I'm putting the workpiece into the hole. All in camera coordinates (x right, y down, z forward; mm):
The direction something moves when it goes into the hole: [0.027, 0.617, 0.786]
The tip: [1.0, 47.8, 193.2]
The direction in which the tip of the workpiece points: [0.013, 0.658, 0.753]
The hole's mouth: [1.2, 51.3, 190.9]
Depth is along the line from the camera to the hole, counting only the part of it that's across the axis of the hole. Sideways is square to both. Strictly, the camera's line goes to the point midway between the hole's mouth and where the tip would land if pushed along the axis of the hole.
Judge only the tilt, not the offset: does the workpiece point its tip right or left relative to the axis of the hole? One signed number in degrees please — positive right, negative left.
-0.9
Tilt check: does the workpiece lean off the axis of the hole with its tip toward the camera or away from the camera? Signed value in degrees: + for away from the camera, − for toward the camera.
-3.0
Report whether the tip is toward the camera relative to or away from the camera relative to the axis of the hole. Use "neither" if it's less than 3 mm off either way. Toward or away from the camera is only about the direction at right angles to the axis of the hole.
away
